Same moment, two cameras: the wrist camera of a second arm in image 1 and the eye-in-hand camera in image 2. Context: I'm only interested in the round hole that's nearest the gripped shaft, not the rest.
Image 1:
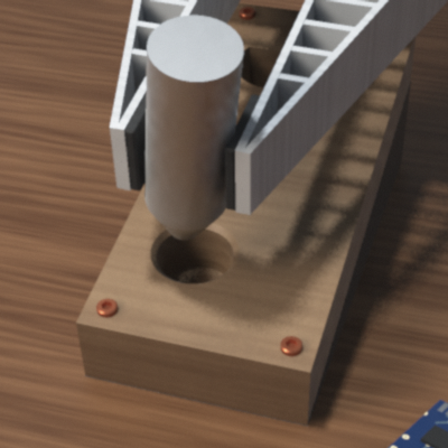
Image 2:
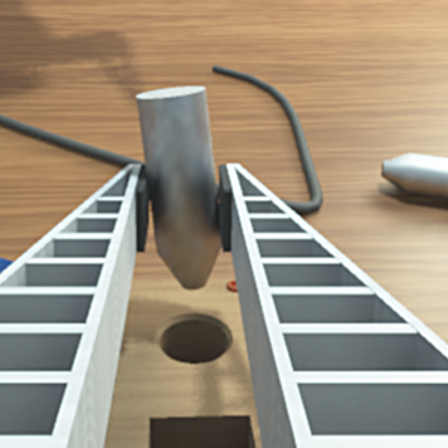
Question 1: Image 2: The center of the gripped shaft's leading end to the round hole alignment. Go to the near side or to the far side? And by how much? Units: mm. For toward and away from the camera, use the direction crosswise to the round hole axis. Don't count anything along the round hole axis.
near side, 5.1 mm
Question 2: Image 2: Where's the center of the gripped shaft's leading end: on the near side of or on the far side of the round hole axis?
far side
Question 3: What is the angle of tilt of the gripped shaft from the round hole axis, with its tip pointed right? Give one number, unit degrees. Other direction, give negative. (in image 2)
7
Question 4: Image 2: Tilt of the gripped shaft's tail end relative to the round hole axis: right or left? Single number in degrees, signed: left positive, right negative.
7
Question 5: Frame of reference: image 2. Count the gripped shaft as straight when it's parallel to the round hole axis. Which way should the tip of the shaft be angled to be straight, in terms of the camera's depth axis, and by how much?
Away from the camera, 5°
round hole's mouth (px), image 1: (194,251)
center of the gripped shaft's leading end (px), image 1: (184,228)
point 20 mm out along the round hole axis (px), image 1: (191,188)
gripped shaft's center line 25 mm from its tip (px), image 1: (189,150)
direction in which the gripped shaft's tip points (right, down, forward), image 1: [-0.02, 0.57, 0.82]
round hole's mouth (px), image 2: (193,336)
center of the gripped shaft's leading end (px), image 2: (194,283)
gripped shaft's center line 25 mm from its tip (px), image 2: (183,194)
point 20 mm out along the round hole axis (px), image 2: (194,268)
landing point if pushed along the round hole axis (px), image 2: (193,324)
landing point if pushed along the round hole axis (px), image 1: (187,266)
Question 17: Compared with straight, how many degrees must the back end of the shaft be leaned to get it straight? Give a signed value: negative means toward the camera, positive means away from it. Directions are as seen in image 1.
+7°
